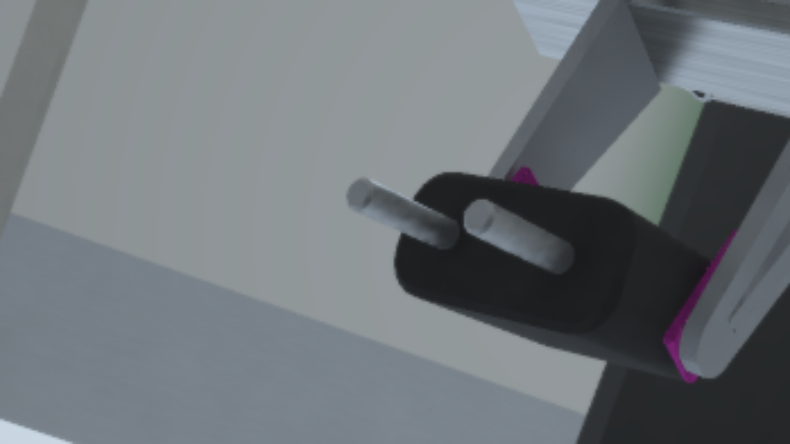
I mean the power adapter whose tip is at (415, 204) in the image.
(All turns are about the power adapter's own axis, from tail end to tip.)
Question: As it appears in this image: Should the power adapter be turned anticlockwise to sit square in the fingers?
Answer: No
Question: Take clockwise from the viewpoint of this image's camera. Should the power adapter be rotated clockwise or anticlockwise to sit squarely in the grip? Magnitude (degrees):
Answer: 6 degrees clockwise
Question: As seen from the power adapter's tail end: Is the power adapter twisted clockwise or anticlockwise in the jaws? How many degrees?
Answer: 6 degrees clockwise
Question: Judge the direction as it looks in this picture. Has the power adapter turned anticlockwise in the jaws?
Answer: Yes
